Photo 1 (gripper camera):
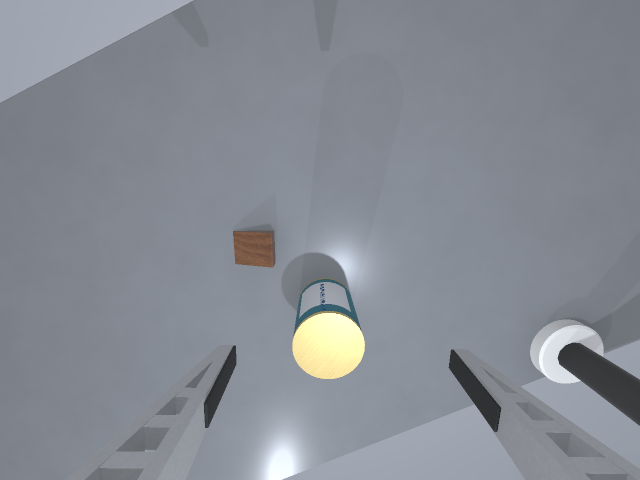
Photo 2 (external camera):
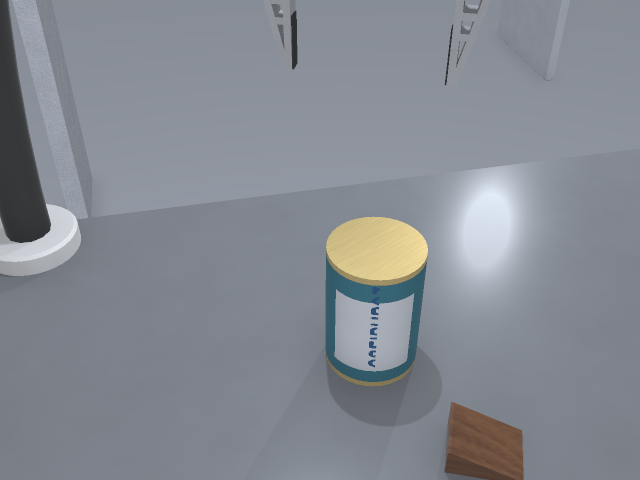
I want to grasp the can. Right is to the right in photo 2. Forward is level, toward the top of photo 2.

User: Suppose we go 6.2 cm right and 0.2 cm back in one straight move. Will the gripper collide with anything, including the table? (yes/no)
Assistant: no
